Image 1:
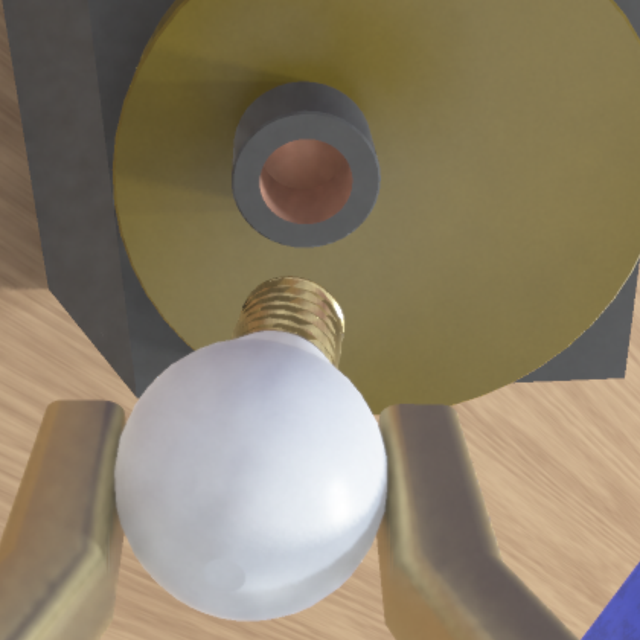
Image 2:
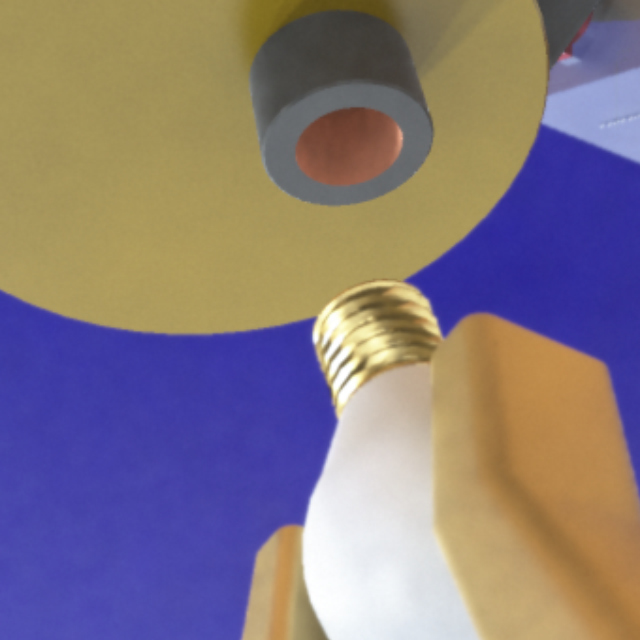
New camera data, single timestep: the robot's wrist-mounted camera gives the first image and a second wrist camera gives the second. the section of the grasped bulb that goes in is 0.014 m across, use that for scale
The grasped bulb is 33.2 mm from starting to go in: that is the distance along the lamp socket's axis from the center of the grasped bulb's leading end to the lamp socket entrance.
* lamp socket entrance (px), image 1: x=306, y=182
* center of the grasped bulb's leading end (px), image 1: x=293, y=319
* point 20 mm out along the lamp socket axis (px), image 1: x=311, y=239
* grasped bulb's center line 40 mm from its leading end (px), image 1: x=234, y=537
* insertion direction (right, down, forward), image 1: [-0.01, -0.43, 0.90]
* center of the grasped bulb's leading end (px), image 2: x=370, y=321
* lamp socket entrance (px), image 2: x=349, y=147
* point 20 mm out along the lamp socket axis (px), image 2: x=376, y=258
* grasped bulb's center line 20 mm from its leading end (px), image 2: x=421, y=455
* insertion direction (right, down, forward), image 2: [-0.22, -0.73, 0.65]
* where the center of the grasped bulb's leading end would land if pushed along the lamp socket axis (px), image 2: x=325, y=124
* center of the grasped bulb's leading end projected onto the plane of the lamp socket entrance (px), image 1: x=287, y=211
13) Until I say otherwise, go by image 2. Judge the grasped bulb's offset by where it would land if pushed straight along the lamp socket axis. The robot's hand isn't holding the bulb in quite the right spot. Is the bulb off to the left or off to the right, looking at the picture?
It's off to the left.
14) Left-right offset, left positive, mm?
2 mm
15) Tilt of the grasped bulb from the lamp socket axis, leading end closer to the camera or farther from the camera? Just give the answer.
farther
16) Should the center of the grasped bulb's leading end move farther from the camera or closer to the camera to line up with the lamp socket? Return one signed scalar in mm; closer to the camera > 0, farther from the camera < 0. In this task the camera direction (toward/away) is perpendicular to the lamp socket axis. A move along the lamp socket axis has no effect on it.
-5
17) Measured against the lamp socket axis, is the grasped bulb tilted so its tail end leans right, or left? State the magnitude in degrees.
right, 5.5°
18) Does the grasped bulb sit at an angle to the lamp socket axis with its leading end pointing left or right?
left
